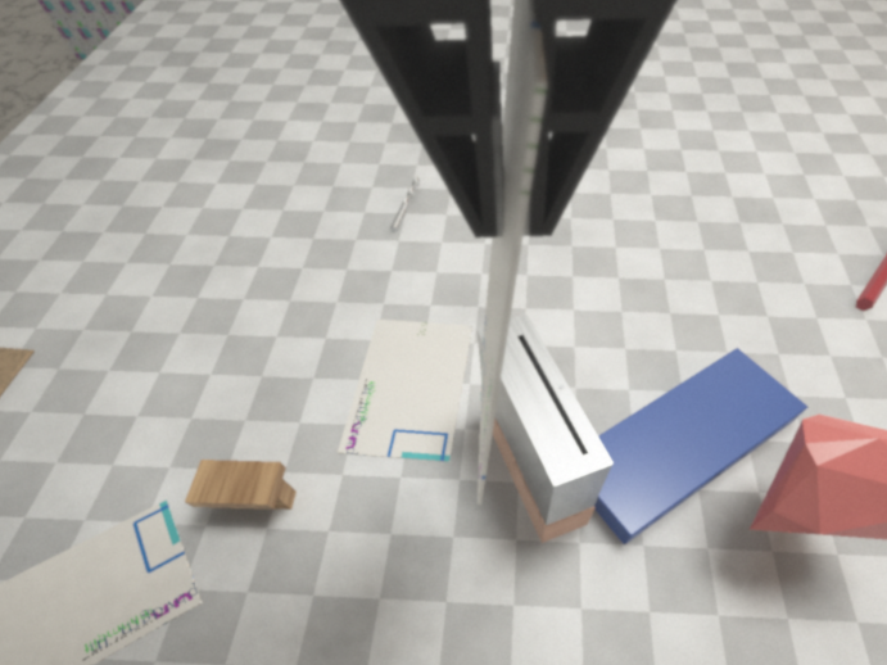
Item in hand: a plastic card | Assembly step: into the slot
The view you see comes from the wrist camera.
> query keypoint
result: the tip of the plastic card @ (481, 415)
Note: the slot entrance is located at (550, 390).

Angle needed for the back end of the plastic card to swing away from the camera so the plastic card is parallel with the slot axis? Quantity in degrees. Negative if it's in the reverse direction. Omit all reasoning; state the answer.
-2.8
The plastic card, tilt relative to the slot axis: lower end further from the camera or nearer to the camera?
Nearer
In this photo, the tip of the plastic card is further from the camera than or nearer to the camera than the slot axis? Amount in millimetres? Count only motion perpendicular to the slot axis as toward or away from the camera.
27.4 mm nearer
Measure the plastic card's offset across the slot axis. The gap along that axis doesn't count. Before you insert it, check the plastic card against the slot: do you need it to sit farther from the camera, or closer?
Farther
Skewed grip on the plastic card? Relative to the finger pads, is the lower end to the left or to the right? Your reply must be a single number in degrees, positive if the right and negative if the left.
-7.9
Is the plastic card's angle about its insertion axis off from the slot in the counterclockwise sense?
No.
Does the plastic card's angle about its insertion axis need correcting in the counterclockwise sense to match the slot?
Yes.
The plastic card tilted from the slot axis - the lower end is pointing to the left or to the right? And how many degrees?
6.7° left
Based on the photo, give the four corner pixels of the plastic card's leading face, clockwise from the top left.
(482, 346), (485, 346), (481, 499), (477, 499)
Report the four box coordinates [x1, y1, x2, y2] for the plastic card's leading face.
[477, 346, 485, 499]
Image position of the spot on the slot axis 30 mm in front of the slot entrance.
(558, 329)
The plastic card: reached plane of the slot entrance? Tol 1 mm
No
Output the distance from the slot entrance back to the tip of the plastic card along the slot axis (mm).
24.9
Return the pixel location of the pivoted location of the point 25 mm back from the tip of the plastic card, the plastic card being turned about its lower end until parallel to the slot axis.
(475, 355)
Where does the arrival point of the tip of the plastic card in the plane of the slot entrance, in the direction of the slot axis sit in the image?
(486, 457)
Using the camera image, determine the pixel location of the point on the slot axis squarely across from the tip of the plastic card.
(557, 341)
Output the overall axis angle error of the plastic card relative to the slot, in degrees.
7.2
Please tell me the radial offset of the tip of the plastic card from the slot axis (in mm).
34.6
